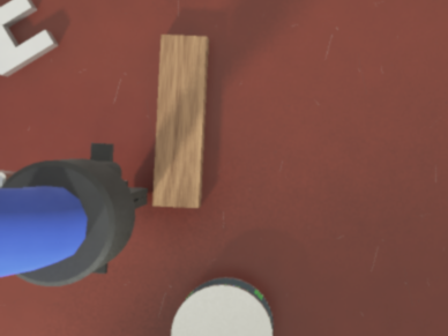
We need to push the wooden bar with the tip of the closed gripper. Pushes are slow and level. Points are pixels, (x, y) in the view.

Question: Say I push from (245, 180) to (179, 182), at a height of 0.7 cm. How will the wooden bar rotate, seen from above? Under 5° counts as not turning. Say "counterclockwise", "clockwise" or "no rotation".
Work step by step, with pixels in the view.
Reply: In the view, it goes mostly left.
The center of mass is at (181, 121).
The push's line passes below the center of mass.
Pushing left, below the center of mass, turns it clockwise.
Answer: clockwise
